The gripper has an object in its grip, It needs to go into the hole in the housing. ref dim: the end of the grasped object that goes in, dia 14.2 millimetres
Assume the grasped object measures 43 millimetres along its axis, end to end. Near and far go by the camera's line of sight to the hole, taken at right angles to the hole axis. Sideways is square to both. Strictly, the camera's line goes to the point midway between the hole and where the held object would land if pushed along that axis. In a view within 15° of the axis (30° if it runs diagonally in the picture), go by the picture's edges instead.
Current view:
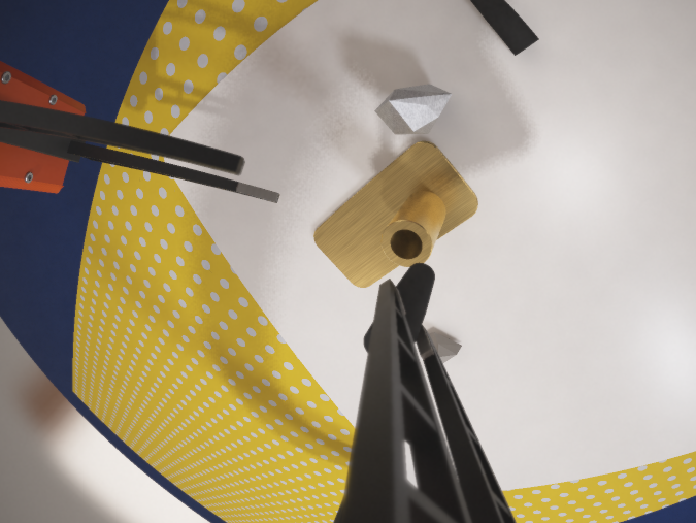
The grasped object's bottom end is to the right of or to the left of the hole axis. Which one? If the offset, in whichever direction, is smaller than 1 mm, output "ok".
Right

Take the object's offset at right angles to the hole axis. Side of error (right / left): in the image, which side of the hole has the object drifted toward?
Right

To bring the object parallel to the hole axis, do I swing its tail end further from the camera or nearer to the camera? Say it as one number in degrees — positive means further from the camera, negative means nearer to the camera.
-1.6

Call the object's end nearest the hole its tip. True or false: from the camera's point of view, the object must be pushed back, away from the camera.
True

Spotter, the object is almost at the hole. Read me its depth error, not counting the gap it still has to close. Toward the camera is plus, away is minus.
+5.5 mm

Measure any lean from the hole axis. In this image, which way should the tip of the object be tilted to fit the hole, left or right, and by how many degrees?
Left, 1.9 degrees

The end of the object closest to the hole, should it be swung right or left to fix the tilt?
It should be swung left.

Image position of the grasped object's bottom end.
[421, 275]

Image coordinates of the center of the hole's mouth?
[406, 244]

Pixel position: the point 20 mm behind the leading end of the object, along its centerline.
[407, 304]

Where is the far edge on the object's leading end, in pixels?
[416, 285]

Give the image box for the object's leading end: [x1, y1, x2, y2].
[407, 262, 435, 287]

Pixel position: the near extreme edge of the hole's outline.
[412, 231]

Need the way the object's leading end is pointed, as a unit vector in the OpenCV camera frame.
[0.30, -0.55, 0.78]

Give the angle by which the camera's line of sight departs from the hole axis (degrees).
28.4°

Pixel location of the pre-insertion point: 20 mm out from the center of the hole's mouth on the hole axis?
[395, 264]

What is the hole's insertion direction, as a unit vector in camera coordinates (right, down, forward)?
[0.26, -0.55, 0.79]

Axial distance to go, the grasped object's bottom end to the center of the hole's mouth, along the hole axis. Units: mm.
27.6 mm

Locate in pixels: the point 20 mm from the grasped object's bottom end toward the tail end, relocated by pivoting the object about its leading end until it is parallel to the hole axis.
[410, 303]

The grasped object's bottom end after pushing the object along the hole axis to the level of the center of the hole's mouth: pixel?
[433, 245]
